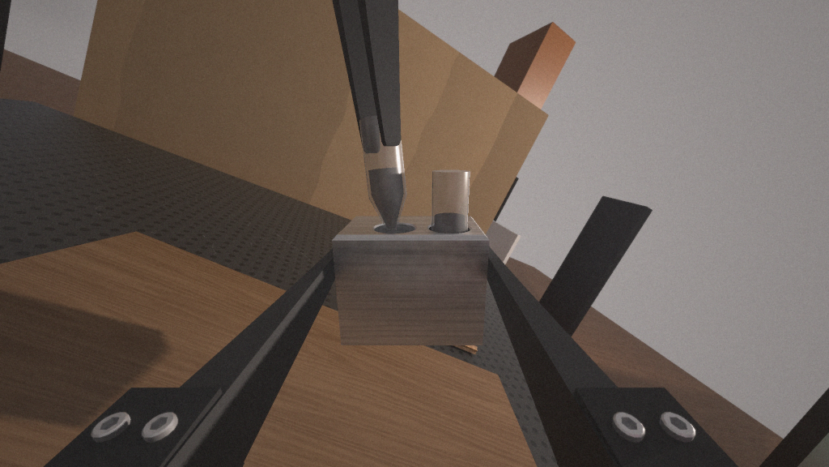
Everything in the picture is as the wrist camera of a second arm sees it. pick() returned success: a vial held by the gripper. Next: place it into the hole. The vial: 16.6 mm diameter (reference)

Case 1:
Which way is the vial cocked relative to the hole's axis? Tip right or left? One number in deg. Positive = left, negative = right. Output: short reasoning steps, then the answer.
Tip at (391,230)
30 mm back along its center line: (384,161)
If it were straight, that would be at (389,160)
The difference has a component of 5.9 px left
At about 2.38 px/mm, that's 5.9 / 2.38 = 2.5 mm
Its back end leans asin(2.5 / 30) = 5° that way, so its tip points right
So: -5
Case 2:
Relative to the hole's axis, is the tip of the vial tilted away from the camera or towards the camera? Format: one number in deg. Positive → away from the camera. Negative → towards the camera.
-7
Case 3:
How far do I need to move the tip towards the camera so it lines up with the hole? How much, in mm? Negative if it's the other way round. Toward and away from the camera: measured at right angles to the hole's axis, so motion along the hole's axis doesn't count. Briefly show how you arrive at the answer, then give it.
Tip at (391,230), hole at (394,227)
Gap along the axis ≈ 0.5 mm
Pushed straight in, it lands at (391,231)
Its miss has a component of 3.5 px towards the camera
Scale that way ≈ 0.57 px/mm
Offset = 3.5 / 0.57 = 6.1 mm
So: -6.1
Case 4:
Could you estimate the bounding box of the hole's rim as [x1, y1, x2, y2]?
[374, 222, 415, 233]
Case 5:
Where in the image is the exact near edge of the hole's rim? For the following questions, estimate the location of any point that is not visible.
(395,233)
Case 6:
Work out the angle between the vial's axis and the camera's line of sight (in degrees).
82
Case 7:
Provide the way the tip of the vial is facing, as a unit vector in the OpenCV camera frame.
[0.09, 0.98, 0.16]
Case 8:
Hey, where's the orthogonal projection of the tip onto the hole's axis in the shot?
(394,226)
